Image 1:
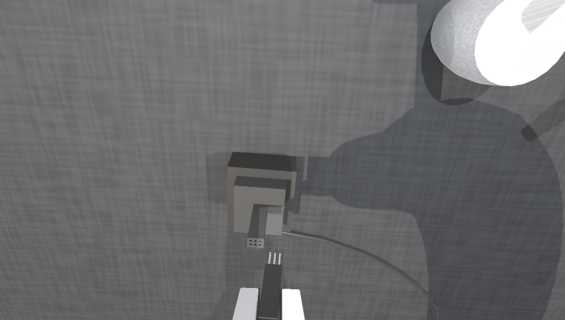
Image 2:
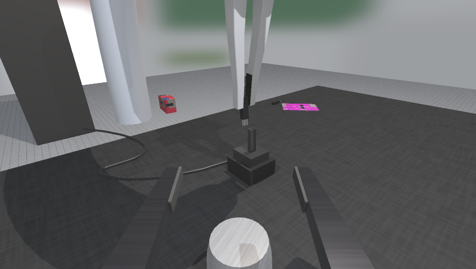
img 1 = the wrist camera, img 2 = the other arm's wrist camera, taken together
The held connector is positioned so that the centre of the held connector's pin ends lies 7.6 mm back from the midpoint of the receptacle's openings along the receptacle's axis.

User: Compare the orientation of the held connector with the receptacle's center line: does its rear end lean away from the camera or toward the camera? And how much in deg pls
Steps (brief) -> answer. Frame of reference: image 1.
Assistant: If it were straight, the held connector would be seen about 43° from end-on
It's seen about 53° from end-on
Its rear end leans 53 - 43 = 10° away from the camera, so its tip points toward the camera
So: Away, 10 deg

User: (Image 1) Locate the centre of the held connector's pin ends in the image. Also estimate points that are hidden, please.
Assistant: (275, 254)

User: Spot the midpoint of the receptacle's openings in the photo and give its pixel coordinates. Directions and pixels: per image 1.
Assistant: (255, 243)

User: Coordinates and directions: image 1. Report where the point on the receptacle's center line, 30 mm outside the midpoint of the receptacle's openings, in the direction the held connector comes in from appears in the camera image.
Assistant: (248, 287)

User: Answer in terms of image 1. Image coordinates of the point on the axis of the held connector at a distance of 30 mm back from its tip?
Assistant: (269, 310)

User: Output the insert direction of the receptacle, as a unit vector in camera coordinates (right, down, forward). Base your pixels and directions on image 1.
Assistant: [0.02, -0.45, 0.89]

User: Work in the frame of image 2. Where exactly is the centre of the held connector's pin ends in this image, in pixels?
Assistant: (245, 125)

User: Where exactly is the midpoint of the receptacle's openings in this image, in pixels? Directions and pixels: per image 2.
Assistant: (252, 128)

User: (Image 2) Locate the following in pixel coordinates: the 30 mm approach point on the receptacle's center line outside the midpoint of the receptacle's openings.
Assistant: (252, 105)

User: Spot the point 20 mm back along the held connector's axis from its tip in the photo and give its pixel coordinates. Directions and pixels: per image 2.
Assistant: (243, 109)

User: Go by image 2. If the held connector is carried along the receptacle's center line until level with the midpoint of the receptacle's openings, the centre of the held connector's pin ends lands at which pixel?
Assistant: (245, 130)

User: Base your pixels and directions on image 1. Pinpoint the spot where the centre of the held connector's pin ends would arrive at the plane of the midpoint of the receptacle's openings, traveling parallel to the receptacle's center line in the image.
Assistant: (275, 244)
